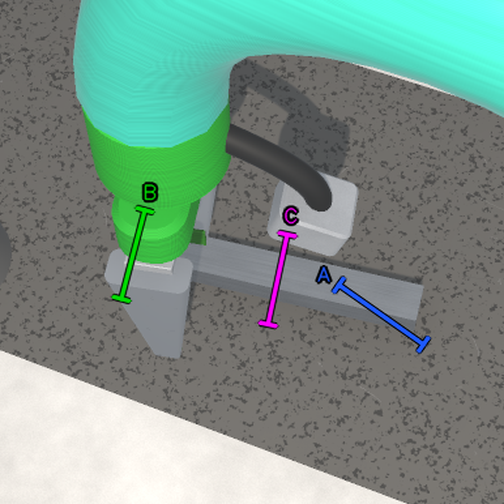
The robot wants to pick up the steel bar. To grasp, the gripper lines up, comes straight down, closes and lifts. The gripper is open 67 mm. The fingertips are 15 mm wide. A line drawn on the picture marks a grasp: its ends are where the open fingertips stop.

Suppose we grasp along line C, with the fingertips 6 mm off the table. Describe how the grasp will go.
It's held firmly, and lifts cleanly.
